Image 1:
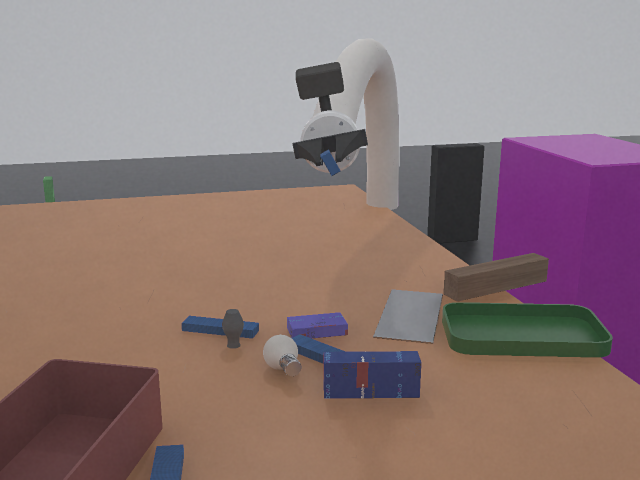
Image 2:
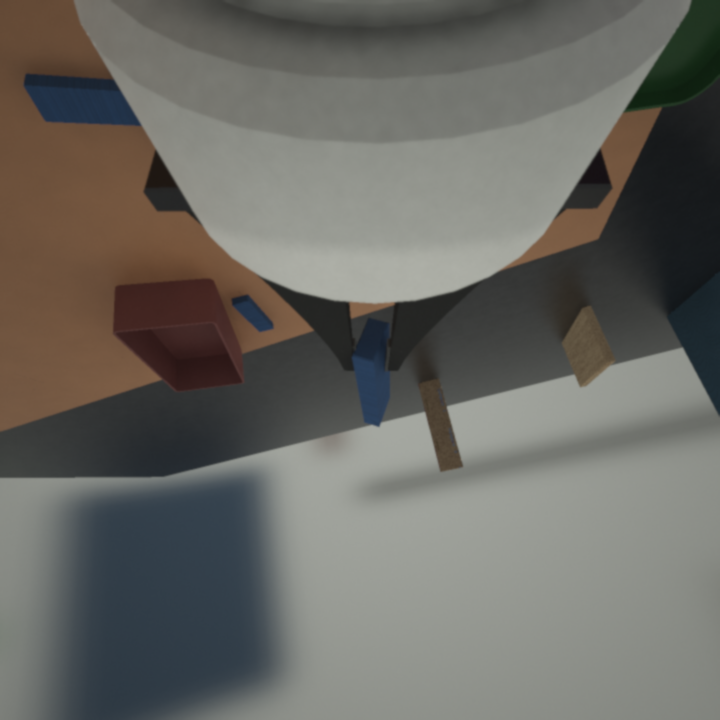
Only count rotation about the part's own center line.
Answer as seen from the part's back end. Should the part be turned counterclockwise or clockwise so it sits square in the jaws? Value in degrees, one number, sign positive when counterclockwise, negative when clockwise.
19
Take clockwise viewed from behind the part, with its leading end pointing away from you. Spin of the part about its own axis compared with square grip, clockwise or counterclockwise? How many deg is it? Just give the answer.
19 degrees clockwise
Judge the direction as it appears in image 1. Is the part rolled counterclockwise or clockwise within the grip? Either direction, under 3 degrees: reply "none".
Counterclockwise
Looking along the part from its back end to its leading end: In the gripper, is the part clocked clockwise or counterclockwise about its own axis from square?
Clockwise
